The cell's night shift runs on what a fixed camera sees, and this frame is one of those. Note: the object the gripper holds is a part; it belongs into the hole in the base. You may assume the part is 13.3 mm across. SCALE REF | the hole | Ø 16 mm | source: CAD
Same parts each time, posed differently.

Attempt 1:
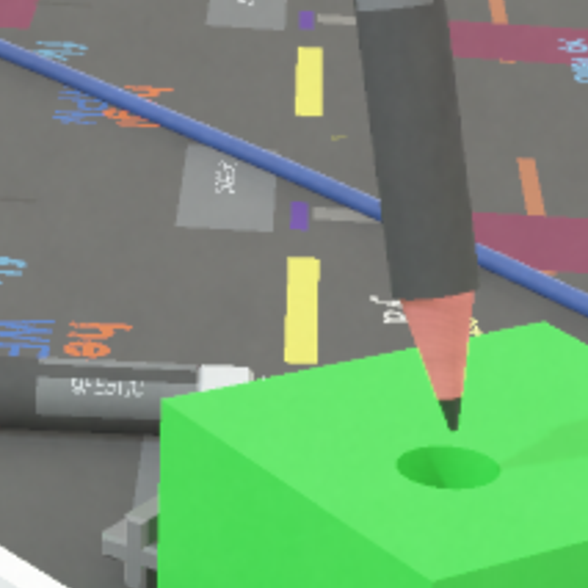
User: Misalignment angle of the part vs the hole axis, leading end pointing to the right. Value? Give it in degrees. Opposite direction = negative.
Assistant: +11.1

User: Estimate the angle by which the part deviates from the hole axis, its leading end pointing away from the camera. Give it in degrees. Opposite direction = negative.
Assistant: -11.3
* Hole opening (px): (448, 467)
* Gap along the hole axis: 0.7 cm

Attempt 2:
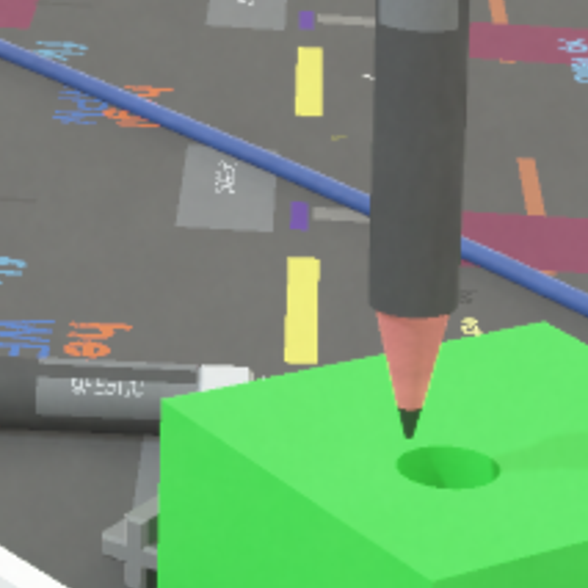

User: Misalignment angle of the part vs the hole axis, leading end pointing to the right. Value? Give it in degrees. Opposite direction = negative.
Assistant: +1.7

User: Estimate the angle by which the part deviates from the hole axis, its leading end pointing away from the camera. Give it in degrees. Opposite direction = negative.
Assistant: -1.5
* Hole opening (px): (448, 467)
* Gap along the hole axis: 0.7 cm

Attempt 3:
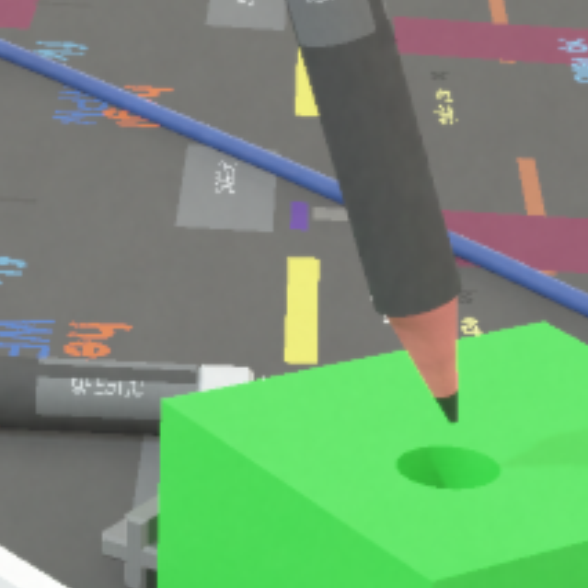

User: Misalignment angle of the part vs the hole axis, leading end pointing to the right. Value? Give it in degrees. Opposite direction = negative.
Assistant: +17.8

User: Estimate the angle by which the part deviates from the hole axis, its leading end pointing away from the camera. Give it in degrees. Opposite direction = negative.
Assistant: +4.0
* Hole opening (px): (448, 467)
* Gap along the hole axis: 0.8 cm

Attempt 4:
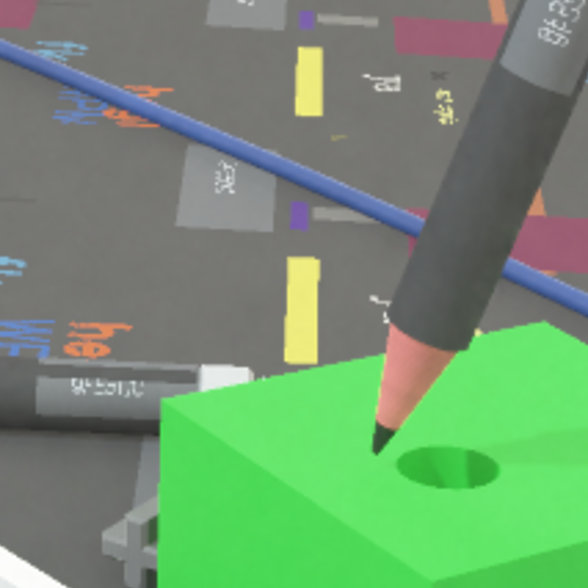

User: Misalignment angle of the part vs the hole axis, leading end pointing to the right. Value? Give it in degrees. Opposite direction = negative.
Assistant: -18.5

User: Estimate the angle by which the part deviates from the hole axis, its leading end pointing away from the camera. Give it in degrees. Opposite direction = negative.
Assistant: -1.8
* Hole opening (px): (448, 467)
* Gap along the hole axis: 0.2 cm

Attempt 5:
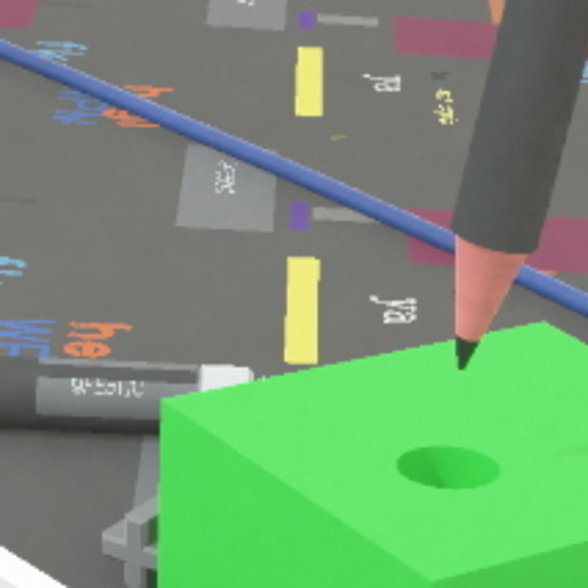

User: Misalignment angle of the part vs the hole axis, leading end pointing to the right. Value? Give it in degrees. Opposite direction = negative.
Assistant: -9.4

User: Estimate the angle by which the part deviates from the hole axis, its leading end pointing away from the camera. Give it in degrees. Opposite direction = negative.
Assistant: -1.4
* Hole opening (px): (448, 467)
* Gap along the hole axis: 1.6 cm

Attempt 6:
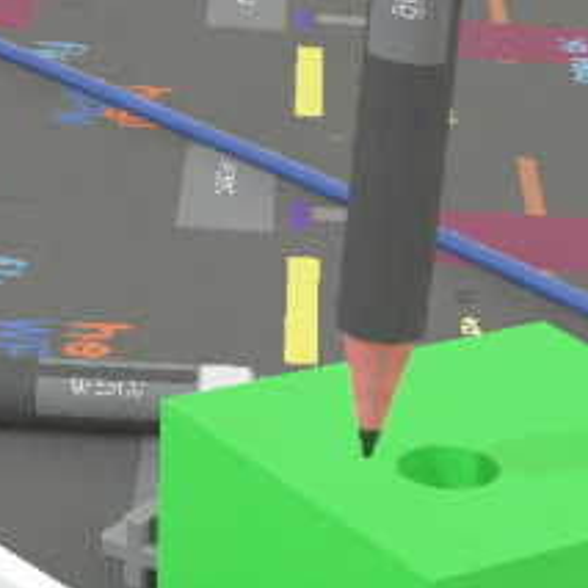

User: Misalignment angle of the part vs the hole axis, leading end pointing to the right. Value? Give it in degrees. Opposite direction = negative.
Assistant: -2.6

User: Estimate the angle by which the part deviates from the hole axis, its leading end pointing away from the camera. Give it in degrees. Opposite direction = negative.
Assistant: +1.2
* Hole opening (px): (448, 467)
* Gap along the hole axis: 0.3 cm
